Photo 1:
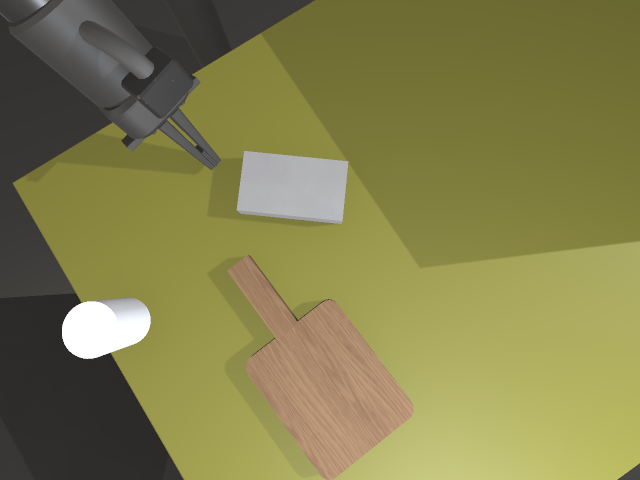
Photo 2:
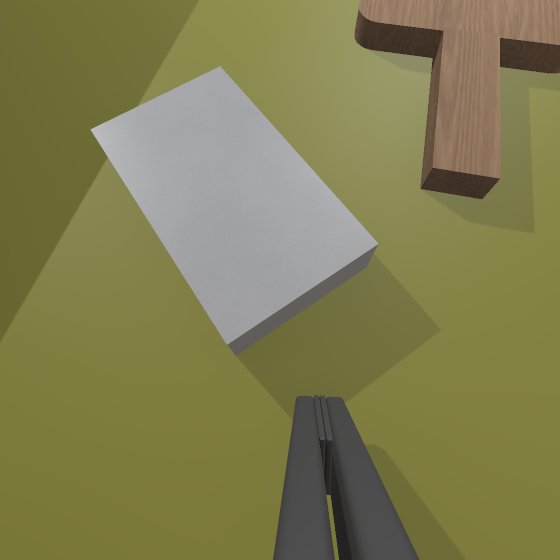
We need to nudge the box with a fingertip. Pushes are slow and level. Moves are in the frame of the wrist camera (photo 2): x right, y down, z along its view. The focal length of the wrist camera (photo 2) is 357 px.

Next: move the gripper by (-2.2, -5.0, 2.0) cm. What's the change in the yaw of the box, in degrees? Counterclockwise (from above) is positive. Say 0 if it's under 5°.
0

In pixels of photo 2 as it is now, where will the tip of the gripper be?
(254, 266)

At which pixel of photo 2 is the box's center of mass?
(227, 198)
